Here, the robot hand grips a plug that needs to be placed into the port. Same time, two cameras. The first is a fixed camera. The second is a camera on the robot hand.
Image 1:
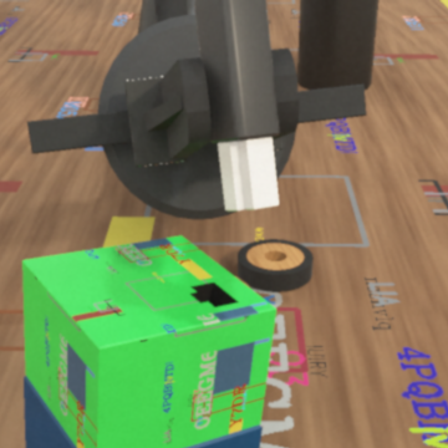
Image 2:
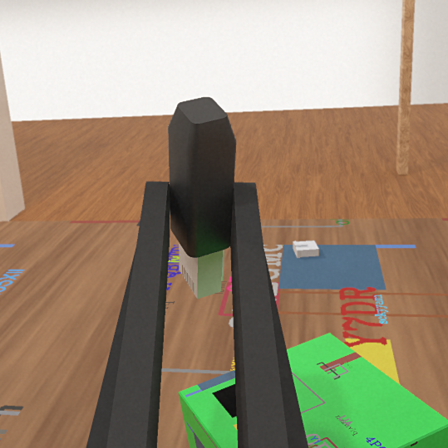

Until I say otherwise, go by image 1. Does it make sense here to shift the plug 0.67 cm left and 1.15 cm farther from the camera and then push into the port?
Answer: No. Tilt the plug's rear end 13° right and 17° closer to the camera, pivoting on its tip. Then make that move, and guide it straight in.

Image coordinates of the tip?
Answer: (252, 207)

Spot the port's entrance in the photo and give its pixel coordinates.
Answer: (214, 294)

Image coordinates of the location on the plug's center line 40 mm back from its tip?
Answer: (231, 21)

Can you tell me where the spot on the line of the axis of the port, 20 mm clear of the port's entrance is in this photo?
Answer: (221, 221)

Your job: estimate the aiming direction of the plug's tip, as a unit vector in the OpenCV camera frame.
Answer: [0.11, 0.97, 0.20]

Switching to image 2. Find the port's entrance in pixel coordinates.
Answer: (234, 400)

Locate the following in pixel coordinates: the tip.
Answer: (199, 281)

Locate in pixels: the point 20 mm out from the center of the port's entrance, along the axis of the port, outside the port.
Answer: (222, 333)

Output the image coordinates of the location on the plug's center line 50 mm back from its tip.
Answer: (201, 112)

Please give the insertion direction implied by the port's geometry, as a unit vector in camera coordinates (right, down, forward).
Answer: [0.17, 0.92, 0.36]

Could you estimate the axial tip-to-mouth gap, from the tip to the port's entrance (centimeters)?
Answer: 2.87 cm

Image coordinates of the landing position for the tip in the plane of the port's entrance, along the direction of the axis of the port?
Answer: (216, 373)

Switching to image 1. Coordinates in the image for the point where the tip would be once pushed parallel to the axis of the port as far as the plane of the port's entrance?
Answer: (239, 319)
